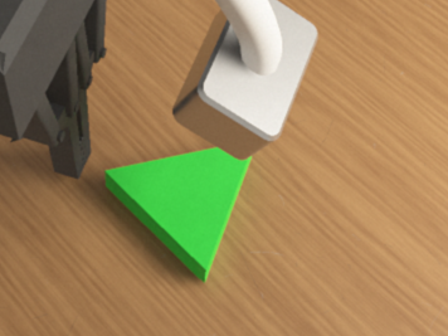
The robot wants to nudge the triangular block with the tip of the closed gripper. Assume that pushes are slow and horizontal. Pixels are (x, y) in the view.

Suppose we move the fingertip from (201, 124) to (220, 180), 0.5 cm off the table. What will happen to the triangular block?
It slides, and turns clockwise by about 30° (seen from above).
